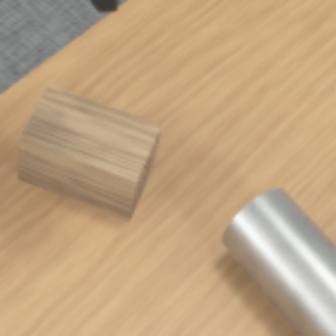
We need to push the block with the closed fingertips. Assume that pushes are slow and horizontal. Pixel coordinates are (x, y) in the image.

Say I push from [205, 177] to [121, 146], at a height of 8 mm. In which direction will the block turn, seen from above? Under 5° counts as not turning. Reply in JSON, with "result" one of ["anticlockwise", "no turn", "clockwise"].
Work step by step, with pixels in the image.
In the image, it goes mostly left.
The center of mass is at [88, 152]. Projected to the push's height, it's at [87, 162].
The push's line passes above the center of mass.
Pushing left, above the center of mass, turns it counterclockwise.
Answer: {"result": "anticlockwise"}
